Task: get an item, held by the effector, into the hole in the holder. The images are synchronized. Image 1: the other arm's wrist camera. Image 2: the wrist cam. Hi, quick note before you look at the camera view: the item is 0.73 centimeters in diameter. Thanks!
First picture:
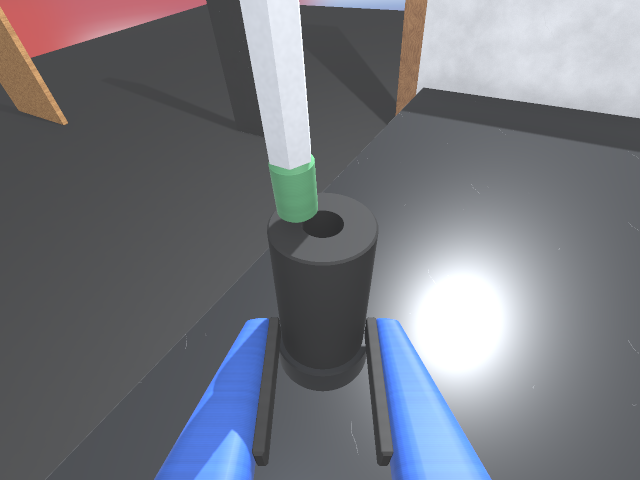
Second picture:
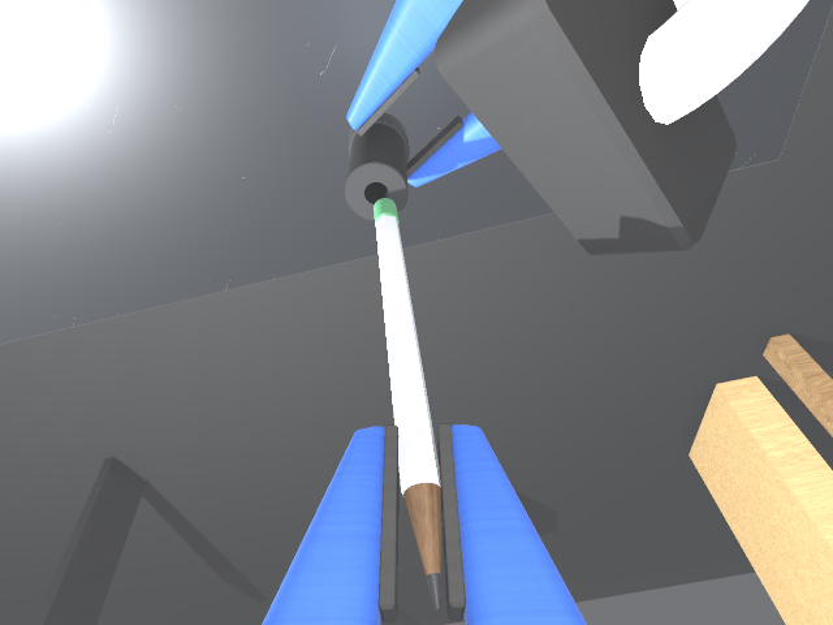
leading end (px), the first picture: (298, 212)
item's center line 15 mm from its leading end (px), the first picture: (288, 136)
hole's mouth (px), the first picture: (322, 223)
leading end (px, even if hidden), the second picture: (384, 207)
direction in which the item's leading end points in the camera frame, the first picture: [0.05, 0.68, 0.73]
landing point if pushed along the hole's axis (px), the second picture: (384, 204)
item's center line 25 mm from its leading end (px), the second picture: (390, 248)
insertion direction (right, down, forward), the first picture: [0.00, 0.72, 0.69]
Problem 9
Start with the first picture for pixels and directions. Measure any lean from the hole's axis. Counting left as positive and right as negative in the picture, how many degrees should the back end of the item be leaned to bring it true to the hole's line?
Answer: -3°
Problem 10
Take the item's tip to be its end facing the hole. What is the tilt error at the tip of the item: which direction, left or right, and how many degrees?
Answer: Right, 3°
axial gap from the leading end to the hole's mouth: 1.9 mm
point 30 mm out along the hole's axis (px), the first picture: (322, 36)
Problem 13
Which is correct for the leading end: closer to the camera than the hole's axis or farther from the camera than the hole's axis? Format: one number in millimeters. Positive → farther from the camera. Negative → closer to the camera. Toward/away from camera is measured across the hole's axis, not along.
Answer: 0.9
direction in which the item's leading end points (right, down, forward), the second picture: [-0.12, -0.66, 0.74]
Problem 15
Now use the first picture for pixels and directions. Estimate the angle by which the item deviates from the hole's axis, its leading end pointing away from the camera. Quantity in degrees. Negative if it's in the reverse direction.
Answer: 3
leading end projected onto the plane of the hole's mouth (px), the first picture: (298, 221)
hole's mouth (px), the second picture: (376, 193)
